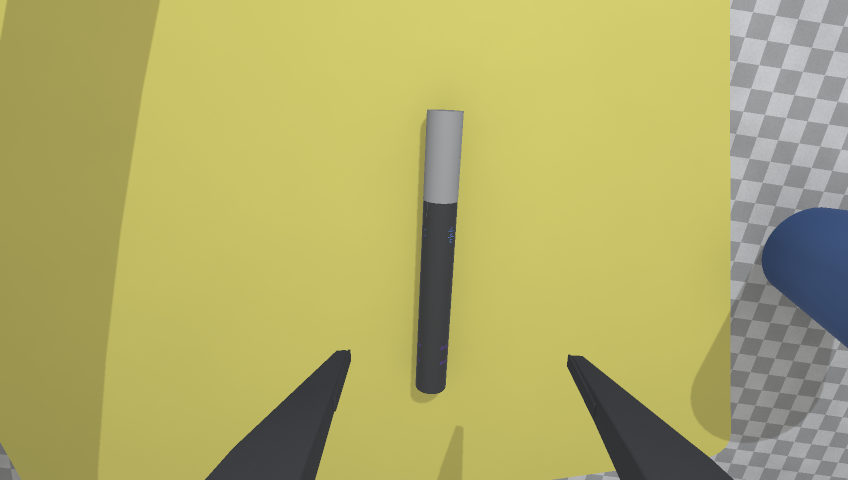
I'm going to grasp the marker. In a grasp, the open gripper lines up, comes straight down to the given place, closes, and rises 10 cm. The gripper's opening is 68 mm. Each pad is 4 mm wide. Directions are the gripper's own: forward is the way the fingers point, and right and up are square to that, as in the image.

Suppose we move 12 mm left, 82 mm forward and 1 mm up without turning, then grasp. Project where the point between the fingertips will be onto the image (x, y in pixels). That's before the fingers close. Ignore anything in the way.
(425, 262)

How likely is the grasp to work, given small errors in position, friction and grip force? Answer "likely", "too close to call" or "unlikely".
too close to call

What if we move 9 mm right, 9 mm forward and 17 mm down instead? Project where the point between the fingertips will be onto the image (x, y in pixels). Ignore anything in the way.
(480, 387)

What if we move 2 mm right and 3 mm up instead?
(464, 350)

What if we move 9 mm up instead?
(459, 331)

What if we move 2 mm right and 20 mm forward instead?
(462, 327)

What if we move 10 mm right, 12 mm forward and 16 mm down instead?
(485, 379)
